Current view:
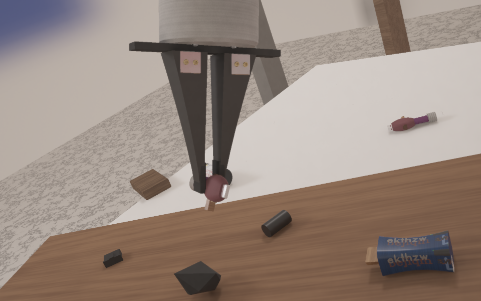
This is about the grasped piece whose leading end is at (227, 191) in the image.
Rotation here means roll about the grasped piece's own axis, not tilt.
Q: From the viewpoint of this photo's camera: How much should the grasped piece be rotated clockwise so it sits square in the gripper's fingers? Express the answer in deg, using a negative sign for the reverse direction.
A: -16
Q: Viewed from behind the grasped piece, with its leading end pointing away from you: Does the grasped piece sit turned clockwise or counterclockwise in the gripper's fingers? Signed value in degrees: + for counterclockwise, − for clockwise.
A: 16
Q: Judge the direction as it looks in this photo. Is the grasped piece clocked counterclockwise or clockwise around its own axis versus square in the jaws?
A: Clockwise
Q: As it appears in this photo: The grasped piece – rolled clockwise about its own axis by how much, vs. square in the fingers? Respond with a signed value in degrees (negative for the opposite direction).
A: 16
